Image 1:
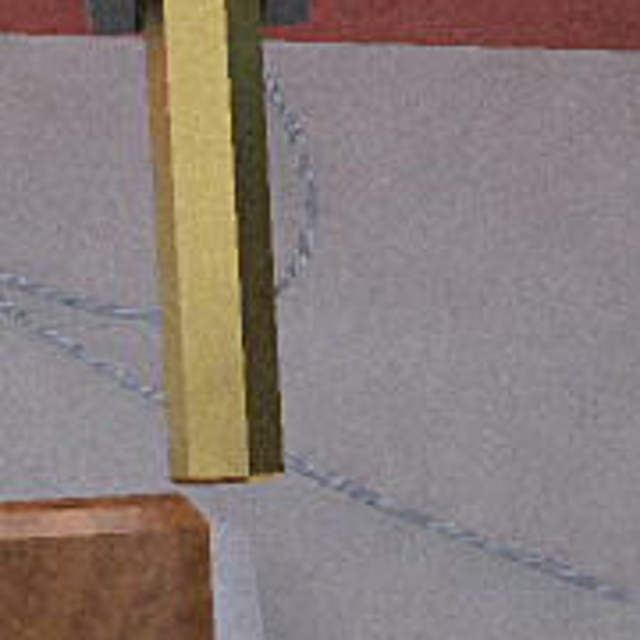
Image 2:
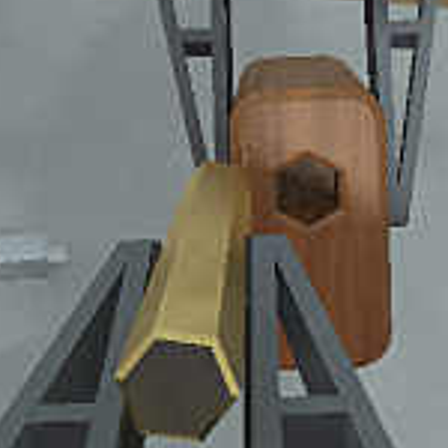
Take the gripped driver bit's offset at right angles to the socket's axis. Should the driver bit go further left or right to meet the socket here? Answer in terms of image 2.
right

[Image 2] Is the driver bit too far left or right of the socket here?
left

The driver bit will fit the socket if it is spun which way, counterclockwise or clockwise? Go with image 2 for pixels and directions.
clockwise

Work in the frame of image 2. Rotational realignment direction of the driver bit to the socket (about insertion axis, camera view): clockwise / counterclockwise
clockwise

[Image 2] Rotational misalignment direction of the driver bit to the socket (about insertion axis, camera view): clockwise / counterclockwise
counterclockwise
